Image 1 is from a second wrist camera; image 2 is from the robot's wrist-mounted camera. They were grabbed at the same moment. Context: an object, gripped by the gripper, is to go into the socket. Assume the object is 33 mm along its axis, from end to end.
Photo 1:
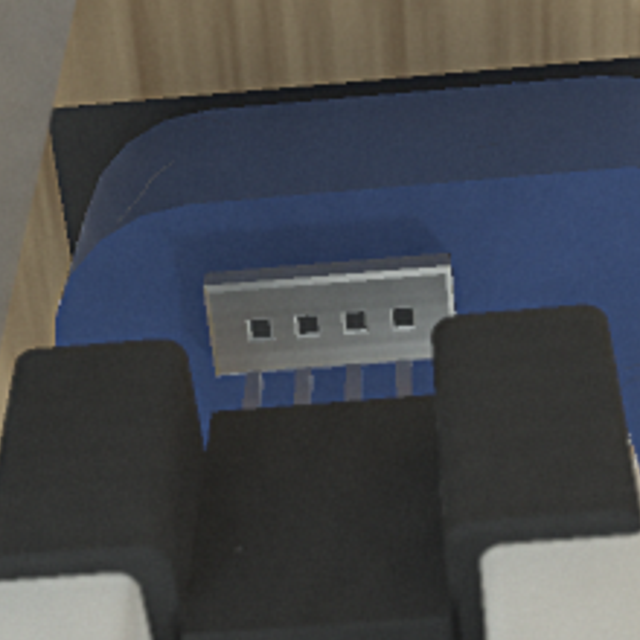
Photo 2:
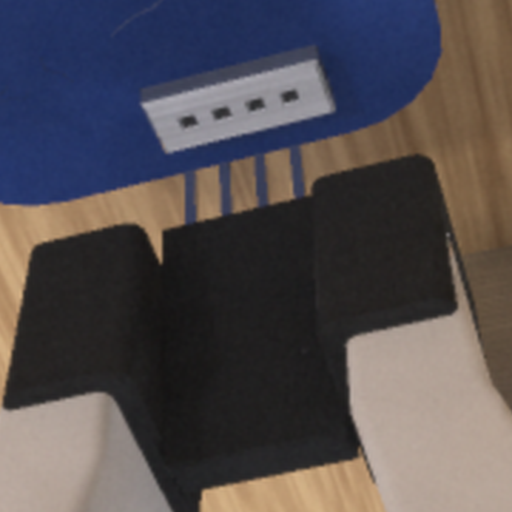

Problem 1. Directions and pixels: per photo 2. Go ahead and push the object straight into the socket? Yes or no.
Yes. It's lined up and straight, so slide it straight in.
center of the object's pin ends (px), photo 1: [329, 372]
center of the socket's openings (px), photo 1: [331, 324]
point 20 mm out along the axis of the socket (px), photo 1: [326, 469]
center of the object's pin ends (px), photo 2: [243, 161]
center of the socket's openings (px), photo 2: [239, 110]
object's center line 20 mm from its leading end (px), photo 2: [254, 332]
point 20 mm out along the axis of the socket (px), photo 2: [249, 269]
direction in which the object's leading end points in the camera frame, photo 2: [-0.05, -0.73, 0.69]
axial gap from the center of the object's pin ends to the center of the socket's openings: 7.0 mm
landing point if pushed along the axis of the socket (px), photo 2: [239, 109]
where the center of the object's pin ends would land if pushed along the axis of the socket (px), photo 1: [330, 325]
